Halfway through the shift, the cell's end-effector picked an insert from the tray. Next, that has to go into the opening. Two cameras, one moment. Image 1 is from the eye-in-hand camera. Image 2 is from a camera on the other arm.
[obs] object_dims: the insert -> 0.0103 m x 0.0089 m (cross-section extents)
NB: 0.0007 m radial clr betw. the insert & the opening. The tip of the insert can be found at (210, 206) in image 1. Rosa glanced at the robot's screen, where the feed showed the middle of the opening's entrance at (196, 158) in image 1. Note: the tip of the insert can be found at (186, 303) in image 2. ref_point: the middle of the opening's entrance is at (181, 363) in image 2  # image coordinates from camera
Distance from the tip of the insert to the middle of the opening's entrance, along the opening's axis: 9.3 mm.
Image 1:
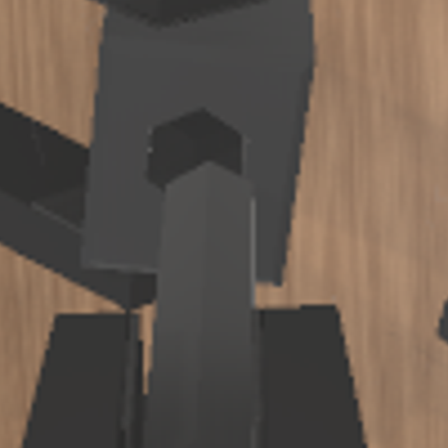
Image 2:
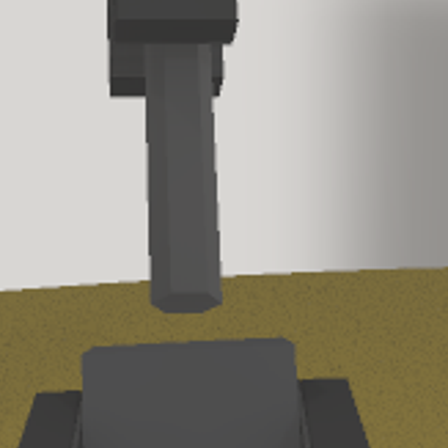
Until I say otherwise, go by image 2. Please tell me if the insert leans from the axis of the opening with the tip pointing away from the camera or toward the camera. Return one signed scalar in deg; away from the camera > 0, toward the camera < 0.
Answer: 0
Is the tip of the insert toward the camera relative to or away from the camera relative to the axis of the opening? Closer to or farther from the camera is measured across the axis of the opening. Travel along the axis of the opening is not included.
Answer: Away
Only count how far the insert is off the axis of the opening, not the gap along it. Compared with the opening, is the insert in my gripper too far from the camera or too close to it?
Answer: It's too far from the camera.
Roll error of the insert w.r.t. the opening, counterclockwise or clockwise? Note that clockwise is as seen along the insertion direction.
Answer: Counterclockwise
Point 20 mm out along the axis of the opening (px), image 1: (191, 243)
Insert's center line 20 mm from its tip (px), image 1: (206, 298)
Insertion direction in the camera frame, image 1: [-0.02, -0.57, 0.82]
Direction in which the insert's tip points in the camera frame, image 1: [-0.02, -0.57, 0.82]
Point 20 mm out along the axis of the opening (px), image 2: (177, 230)
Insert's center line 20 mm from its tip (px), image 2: (182, 177)
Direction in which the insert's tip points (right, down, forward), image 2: [0.05, 0.99, -0.15]
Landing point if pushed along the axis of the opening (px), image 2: (189, 366)
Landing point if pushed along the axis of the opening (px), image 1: (212, 168)
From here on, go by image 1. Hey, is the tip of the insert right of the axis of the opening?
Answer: Yes
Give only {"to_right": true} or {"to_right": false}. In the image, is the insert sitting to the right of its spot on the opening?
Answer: {"to_right": true}
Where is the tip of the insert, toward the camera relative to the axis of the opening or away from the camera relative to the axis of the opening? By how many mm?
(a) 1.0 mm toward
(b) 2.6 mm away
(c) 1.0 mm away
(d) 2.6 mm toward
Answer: c
